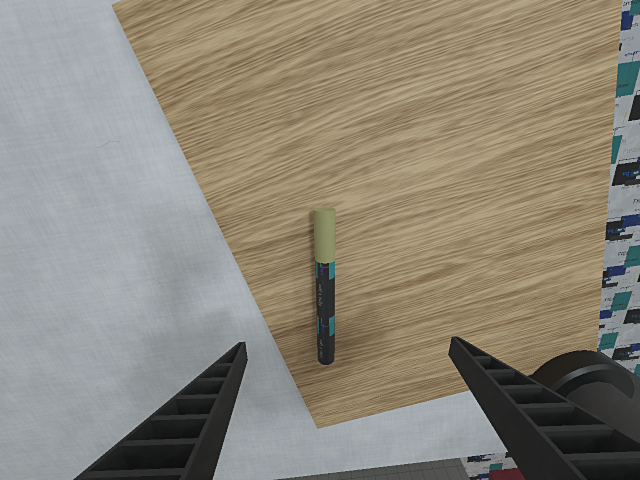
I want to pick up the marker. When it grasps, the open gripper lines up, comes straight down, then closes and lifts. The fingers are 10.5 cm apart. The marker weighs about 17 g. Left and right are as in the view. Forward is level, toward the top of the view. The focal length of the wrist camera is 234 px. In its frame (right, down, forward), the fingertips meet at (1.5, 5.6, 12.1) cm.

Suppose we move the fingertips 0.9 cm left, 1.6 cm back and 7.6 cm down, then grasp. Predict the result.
It's held firmly, and lifts cleanly.

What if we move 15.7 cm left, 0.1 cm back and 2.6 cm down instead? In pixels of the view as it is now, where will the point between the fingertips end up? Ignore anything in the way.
(85, 322)

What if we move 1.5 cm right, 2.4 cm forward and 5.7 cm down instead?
(360, 259)
